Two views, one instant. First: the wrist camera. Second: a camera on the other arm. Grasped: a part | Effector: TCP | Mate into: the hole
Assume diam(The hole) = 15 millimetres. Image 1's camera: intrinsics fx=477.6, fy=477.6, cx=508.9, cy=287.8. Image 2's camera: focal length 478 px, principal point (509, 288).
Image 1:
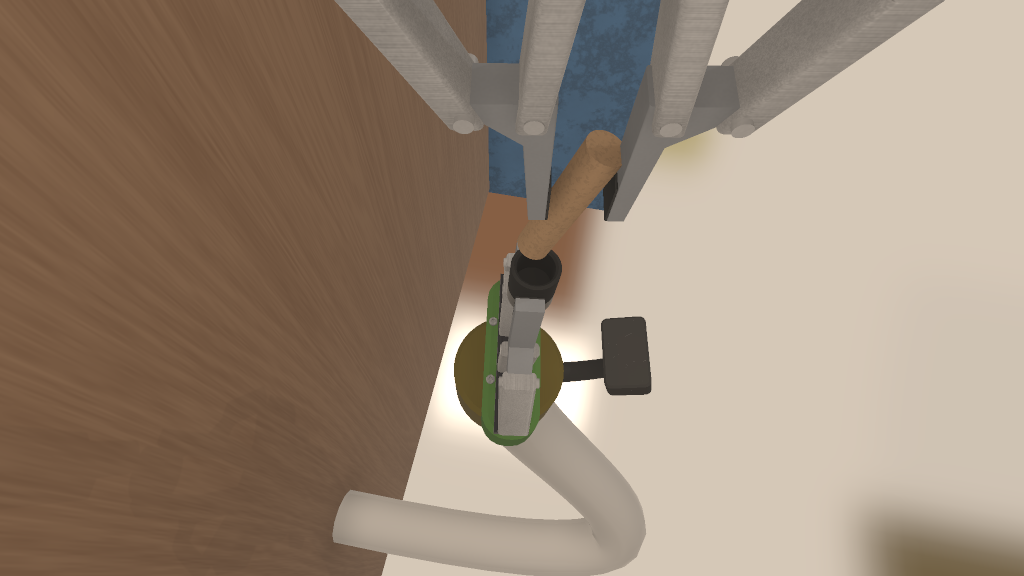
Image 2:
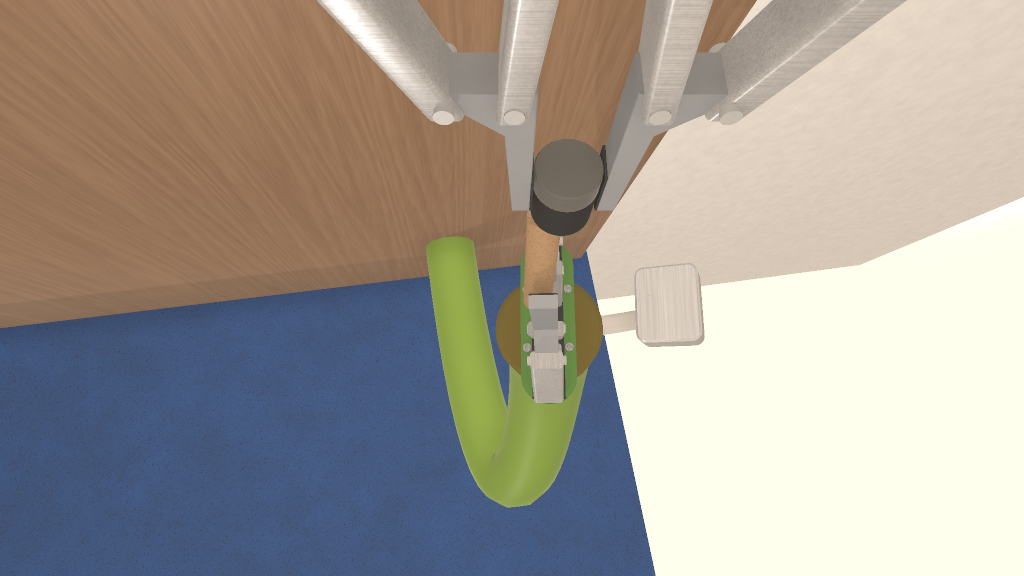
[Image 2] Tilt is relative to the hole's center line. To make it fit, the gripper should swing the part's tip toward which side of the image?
Right
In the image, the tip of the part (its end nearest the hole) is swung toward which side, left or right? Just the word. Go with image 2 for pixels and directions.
left
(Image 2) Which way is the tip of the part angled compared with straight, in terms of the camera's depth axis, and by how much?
Away from the camera, 15°
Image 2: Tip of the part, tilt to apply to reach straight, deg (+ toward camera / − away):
15°
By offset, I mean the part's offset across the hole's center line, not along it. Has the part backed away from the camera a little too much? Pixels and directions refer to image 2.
Yes
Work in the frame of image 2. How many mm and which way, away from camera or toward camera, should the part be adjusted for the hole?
1.4 mm toward the camera.
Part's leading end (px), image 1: (533, 244)
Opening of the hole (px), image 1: (536, 266)
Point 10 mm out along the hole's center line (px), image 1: (539, 253)
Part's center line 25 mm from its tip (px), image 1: (561, 207)
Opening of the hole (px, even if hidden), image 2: (560, 209)
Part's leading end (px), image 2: (544, 215)
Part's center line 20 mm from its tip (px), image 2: (541, 251)
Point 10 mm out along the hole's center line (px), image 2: (557, 223)
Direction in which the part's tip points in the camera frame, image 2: [0.00, -0.56, -0.83]
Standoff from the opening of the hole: 8.2 mm
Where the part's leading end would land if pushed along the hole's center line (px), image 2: (546, 203)
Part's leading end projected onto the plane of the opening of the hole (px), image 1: (530, 255)
